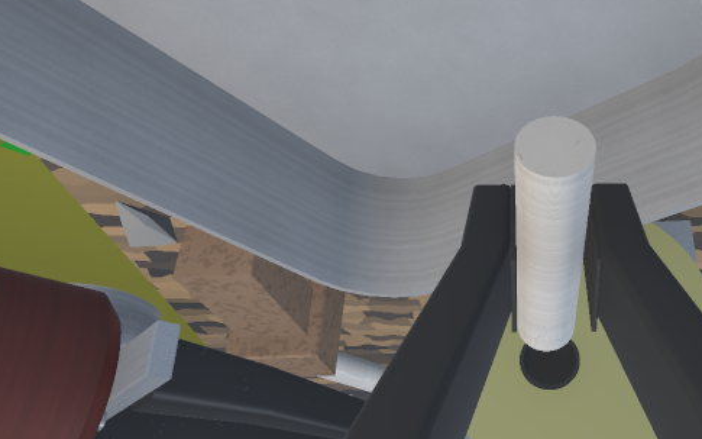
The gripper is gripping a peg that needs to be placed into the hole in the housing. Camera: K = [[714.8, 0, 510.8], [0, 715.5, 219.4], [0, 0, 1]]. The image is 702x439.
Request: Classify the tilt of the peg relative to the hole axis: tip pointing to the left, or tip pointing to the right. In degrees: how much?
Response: 4° left
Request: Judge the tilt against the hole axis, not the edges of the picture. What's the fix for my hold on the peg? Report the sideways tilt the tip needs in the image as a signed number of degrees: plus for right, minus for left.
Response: 4°
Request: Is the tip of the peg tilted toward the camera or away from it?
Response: toward
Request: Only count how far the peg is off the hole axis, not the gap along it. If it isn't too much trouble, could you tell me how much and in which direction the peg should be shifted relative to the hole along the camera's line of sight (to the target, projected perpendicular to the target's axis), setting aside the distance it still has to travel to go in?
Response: 1.4 mm away from the camera
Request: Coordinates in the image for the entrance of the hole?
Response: (549, 359)
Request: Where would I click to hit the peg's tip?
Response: (545, 325)
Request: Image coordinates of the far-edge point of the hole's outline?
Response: (547, 334)
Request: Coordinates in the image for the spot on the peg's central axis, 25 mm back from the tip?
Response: (548, 285)
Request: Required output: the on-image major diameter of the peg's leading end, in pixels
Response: 57
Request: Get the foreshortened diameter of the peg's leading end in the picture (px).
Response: 51
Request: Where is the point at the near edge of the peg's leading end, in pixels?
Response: (548, 351)
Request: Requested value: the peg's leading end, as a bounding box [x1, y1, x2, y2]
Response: [517, 300, 574, 350]
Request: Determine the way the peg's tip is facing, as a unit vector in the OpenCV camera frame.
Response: [0.02, 0.58, 0.81]
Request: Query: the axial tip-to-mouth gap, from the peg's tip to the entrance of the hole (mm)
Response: 35.9
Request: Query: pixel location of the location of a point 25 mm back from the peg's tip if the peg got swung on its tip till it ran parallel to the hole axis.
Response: (542, 292)
